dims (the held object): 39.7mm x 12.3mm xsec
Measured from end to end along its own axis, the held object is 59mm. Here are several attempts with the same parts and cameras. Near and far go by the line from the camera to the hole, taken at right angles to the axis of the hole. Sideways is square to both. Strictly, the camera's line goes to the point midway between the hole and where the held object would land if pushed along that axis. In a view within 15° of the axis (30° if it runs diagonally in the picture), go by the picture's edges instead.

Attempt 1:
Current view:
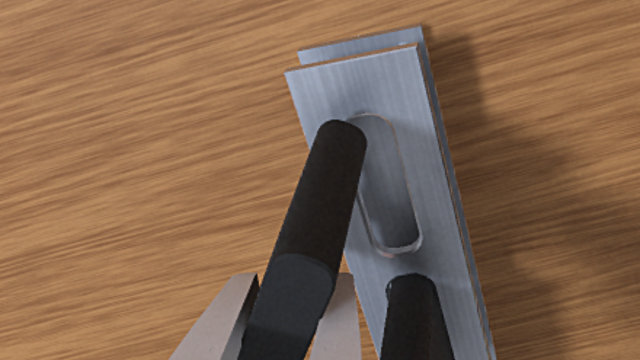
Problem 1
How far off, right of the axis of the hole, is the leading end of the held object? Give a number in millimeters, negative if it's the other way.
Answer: -14.5

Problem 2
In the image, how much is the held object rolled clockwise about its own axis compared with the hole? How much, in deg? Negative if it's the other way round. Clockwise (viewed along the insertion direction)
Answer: +36

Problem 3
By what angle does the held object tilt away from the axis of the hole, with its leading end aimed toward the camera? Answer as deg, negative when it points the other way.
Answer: +3

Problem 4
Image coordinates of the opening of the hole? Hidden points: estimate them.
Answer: [381, 189]

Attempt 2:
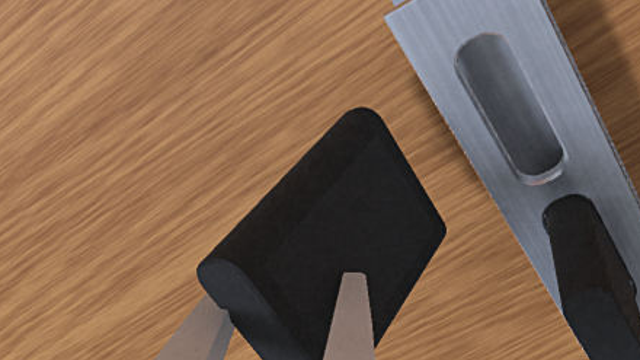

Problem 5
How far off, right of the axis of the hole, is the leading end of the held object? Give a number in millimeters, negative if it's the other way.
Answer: -28.5

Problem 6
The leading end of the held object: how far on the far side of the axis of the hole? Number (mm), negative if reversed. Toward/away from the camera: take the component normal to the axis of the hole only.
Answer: +14.2

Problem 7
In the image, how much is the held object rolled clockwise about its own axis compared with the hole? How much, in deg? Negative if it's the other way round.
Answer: 0

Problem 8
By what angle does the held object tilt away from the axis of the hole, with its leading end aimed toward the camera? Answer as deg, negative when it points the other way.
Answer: +7

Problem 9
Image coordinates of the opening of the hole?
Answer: [513, 113]

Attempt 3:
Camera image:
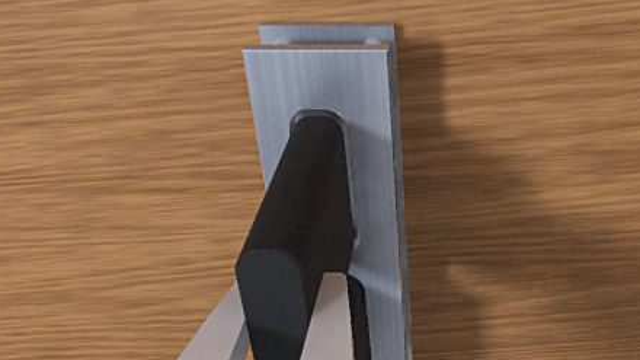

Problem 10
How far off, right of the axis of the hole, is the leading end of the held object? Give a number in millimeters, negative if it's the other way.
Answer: 0.0

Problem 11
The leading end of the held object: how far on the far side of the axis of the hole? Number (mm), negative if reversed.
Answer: 0.0

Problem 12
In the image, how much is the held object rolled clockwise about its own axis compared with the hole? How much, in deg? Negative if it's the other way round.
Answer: 0

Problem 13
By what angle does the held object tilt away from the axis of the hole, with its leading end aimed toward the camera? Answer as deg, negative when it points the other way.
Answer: 0

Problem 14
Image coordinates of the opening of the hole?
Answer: [326, 186]

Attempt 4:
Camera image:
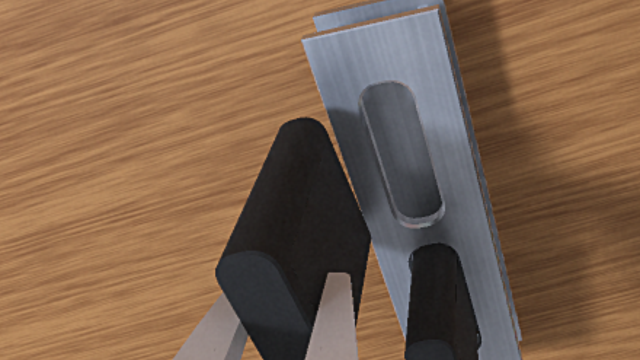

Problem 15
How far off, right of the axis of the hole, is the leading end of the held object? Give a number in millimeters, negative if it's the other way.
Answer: -17.3

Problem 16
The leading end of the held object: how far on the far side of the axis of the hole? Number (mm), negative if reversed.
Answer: +9.1

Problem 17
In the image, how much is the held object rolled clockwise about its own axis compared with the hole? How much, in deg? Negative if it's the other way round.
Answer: -4

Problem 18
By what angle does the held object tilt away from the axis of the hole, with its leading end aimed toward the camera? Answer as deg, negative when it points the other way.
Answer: 0

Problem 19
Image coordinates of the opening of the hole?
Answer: [403, 158]

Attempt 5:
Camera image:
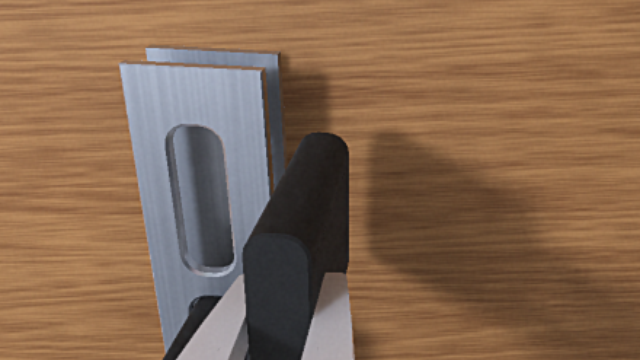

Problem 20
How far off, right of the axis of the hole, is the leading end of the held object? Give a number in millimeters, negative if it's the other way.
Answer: +26.7

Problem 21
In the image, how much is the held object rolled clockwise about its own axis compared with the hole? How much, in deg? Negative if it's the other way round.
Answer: +1

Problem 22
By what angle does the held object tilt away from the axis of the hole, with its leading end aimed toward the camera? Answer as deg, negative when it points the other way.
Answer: 0

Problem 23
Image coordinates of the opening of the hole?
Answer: [201, 204]

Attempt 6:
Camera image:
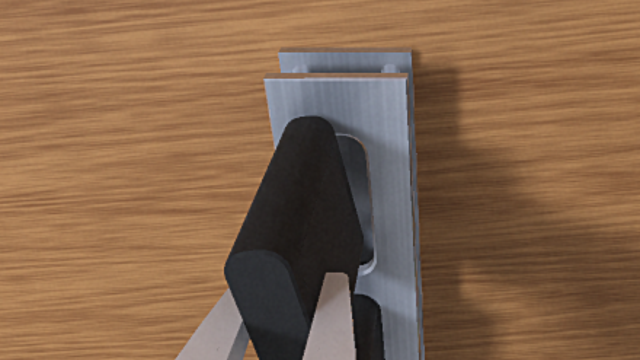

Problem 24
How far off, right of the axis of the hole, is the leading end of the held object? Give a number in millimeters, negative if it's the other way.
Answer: -5.7

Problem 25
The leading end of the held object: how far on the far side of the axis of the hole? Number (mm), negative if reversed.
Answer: -5.0

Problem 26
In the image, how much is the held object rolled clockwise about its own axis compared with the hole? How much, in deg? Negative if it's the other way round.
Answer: -9

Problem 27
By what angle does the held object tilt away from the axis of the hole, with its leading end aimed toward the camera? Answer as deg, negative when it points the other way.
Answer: 0

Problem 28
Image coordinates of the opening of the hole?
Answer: [344, 209]
